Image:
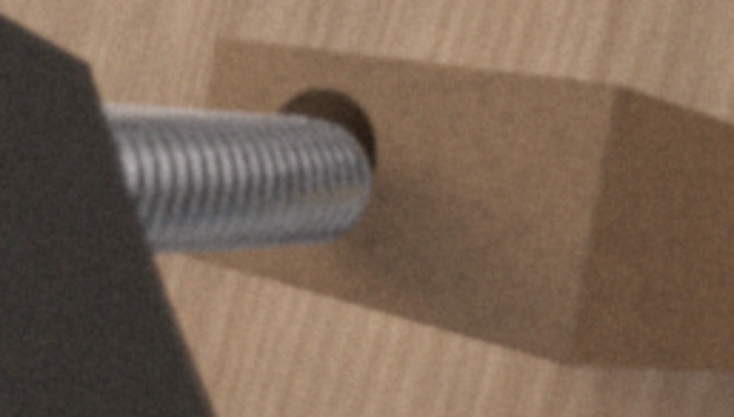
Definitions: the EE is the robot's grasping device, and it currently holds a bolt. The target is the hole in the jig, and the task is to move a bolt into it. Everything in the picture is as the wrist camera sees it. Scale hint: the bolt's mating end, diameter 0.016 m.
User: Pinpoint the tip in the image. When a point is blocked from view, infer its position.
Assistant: (314, 181)

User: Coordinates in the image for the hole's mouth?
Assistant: (317, 153)

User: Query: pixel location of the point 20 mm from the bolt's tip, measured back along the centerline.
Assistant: (229, 180)

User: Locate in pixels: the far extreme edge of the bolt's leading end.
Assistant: (263, 171)

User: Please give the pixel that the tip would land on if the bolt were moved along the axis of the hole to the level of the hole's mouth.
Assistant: (348, 187)

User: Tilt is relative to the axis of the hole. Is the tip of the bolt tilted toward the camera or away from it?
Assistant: away

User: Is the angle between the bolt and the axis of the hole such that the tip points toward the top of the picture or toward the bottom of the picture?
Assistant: up

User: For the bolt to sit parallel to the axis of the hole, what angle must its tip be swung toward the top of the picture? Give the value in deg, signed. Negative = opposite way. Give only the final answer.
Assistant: -5

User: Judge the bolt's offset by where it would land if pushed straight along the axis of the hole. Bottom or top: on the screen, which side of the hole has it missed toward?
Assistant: bottom

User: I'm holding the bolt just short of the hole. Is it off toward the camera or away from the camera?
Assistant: It's off toward the camera.

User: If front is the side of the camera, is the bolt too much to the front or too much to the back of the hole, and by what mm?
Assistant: Too much to the front, 5.4 mm.
